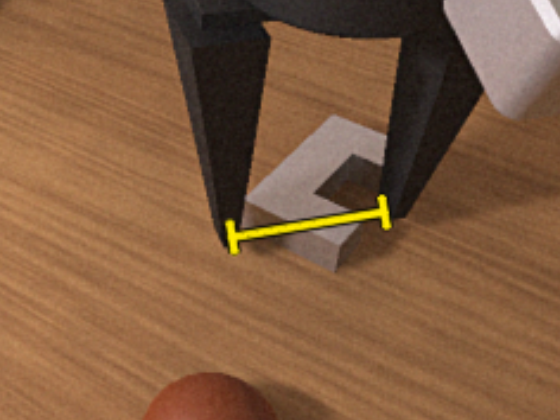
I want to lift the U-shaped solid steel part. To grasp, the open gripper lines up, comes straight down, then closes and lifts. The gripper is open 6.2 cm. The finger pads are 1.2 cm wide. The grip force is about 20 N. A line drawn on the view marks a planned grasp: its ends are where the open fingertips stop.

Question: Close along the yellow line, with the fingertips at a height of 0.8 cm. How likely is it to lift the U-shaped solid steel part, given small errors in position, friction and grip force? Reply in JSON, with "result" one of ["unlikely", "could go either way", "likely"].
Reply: {"result": "likely"}
